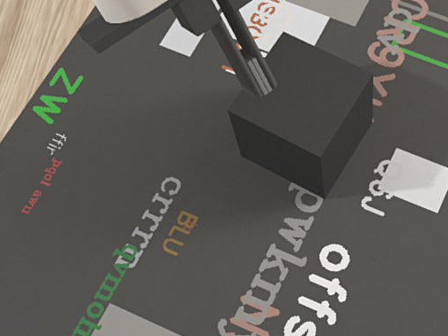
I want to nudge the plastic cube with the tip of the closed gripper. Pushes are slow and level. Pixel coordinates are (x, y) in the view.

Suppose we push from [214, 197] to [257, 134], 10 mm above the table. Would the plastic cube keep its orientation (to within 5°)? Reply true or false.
false
